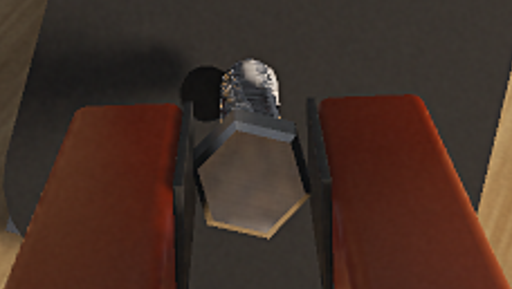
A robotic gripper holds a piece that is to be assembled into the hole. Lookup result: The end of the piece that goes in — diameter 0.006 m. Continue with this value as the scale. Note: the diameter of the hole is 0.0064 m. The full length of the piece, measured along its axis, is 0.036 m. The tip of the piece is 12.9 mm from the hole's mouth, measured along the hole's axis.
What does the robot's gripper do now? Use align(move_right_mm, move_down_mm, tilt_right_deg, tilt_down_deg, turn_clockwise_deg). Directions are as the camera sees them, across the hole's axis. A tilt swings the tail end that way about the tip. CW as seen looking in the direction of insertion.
align(-5.1, 1.3, -1, -12, 0)
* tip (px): (249,85)
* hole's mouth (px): (206,93)
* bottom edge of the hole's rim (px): (206,121)
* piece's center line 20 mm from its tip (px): (250,134)
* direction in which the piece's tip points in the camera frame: [-0.09, -0.12, 0.99]
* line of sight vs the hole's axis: 3°
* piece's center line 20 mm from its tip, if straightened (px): (245,91)
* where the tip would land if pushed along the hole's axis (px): (251,82)
